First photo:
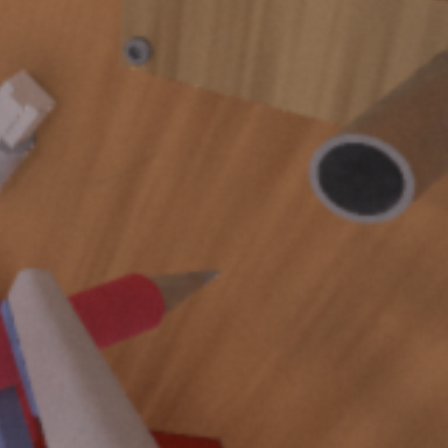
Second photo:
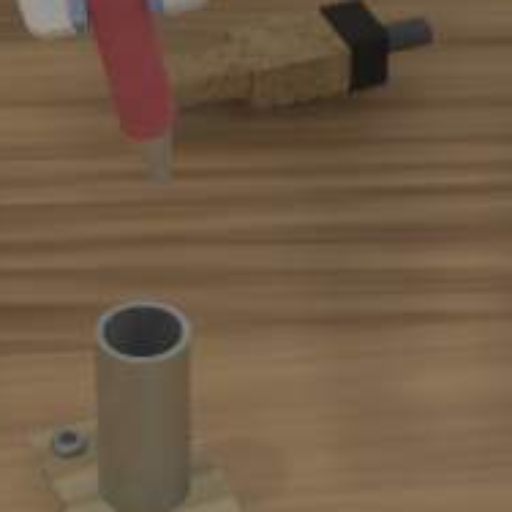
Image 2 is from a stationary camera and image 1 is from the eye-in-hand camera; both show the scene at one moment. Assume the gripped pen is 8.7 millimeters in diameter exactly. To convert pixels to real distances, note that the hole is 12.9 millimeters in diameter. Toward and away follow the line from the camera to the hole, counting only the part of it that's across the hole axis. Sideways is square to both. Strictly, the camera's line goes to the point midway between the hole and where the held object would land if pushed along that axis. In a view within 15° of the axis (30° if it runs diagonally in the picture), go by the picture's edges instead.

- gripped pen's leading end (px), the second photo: (167, 196)
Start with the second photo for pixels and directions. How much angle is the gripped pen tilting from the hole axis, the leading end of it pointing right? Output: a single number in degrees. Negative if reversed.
+10
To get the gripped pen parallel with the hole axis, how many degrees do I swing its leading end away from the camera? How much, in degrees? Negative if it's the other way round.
-11
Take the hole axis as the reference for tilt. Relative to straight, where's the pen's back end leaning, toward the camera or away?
It's leaning toward the camera.
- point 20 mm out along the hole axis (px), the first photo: (286, 239)
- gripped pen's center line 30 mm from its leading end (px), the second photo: (132, 58)
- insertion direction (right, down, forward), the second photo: [-0.01, 0.83, 0.56]
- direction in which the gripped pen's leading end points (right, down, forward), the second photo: [0.16, 0.70, 0.70]
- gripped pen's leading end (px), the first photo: (217, 272)
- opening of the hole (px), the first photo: (359, 179)
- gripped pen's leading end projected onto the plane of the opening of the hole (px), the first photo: (326, 183)
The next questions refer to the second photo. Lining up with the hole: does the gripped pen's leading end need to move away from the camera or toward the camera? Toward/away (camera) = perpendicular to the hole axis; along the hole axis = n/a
away
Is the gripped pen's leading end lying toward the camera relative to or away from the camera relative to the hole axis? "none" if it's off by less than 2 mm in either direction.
toward
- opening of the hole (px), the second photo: (142, 331)
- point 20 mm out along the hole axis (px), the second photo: (141, 232)
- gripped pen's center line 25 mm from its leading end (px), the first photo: (101, 316)
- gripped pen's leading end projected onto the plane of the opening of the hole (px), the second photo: (168, 344)
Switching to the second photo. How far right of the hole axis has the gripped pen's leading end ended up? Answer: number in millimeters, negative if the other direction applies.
+4.1
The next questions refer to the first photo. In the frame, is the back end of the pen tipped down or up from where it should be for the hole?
up
